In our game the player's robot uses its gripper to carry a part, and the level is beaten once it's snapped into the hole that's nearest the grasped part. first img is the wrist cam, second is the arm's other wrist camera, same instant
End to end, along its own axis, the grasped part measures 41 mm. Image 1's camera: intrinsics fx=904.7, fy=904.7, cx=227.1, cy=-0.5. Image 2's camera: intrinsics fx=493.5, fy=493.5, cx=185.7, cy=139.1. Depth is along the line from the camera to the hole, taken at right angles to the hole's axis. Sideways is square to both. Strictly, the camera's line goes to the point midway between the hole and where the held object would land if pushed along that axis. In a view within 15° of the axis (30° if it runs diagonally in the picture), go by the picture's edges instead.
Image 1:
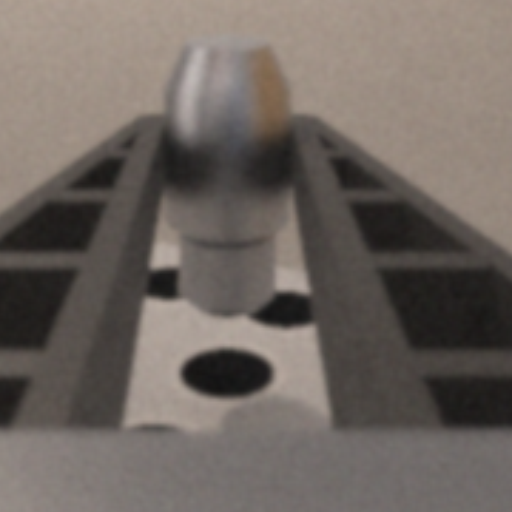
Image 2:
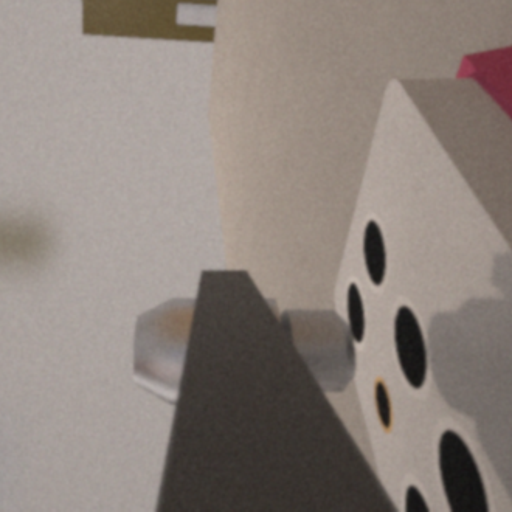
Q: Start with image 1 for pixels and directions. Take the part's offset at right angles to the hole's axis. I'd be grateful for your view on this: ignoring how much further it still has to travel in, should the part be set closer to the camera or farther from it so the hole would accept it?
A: farther
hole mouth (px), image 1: (227, 372)
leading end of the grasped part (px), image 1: (227, 301)
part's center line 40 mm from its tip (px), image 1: (227, 51)
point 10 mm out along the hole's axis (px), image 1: (227, 313)
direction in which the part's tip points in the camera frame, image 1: [0.00, 0.99, 0.14]
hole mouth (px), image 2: (409, 345)
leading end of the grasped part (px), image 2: (347, 349)
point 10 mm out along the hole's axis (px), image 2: (358, 345)
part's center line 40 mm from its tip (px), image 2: (144, 349)
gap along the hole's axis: 12.6 mm
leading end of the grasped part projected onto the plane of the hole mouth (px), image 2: (412, 349)
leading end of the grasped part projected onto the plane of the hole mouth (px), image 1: (227, 376)
